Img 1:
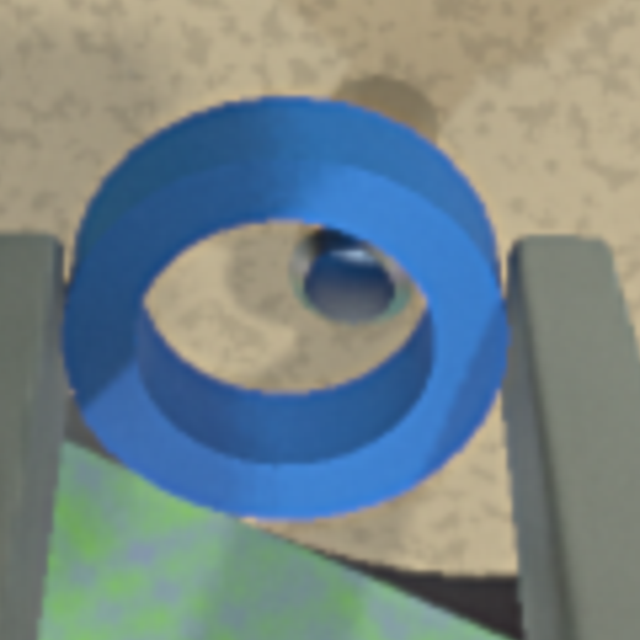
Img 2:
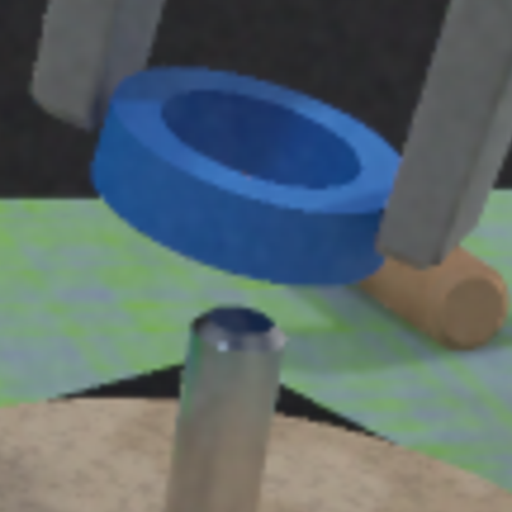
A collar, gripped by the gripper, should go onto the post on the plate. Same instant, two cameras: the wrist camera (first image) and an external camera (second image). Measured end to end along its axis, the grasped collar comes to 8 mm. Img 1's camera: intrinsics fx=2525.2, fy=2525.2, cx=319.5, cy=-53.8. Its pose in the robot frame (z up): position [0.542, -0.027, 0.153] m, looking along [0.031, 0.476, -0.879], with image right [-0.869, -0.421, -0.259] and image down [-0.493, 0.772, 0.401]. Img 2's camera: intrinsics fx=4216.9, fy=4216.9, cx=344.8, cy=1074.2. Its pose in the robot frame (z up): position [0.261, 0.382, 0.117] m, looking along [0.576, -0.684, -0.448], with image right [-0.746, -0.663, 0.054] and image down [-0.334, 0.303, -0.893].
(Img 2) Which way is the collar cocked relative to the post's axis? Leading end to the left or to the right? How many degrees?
7.5 degrees left
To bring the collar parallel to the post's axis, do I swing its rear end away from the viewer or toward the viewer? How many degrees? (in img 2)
1.8 degrees away
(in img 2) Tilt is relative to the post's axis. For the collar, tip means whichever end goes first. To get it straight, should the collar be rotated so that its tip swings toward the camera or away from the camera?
Toward the camera
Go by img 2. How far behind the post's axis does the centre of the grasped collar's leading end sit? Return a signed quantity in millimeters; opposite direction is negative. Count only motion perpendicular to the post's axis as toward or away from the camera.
7
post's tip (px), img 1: (349, 287)
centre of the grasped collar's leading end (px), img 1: (285, 276)
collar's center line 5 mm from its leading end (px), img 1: (285, 319)
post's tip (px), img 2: (240, 319)
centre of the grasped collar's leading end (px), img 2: (239, 213)
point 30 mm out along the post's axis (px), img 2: (287, 26)
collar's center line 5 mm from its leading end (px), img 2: (252, 168)
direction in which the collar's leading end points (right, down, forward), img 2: [-0.29, 0.79, 0.54]
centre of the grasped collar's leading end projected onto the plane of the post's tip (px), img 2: (226, 289)
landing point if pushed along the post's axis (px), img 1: (301, 212)
